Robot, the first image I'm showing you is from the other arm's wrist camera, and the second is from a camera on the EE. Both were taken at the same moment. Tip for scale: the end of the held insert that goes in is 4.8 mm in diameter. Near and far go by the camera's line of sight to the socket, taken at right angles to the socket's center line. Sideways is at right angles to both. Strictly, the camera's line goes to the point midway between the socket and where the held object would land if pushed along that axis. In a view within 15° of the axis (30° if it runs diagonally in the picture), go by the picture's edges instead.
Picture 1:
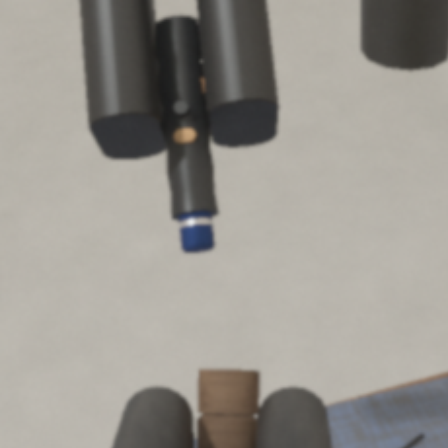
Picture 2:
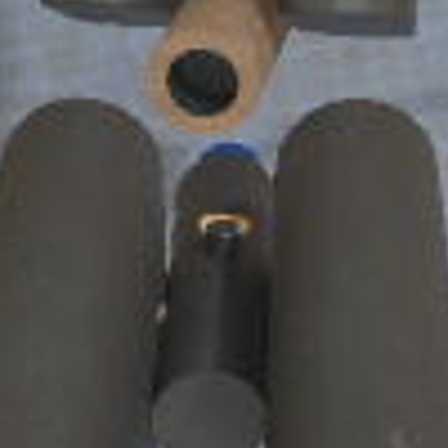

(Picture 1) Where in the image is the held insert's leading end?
(198, 250)

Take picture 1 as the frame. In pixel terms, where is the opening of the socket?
(229, 370)

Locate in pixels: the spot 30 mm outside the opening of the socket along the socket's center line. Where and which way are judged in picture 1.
(236, 163)

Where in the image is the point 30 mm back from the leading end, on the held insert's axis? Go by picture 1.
(179, 54)

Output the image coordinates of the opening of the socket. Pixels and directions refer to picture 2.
(202, 82)

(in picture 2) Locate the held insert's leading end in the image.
(229, 172)

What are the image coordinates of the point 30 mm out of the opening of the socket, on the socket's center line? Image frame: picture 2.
(119, 242)

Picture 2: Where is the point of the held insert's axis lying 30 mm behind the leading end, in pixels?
(213, 378)

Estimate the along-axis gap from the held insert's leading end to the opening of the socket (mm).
17 mm

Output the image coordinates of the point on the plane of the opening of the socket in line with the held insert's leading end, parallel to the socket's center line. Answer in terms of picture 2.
(267, 86)

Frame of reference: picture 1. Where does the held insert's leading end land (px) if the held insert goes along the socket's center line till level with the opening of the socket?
(194, 369)

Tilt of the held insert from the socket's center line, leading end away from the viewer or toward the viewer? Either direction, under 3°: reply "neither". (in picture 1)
neither

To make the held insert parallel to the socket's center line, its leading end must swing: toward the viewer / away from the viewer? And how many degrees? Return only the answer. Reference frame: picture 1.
Away, 1°

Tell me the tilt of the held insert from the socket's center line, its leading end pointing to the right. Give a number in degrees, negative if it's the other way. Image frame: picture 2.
-7

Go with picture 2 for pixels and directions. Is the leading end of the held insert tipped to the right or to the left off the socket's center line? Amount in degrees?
Left, 7°
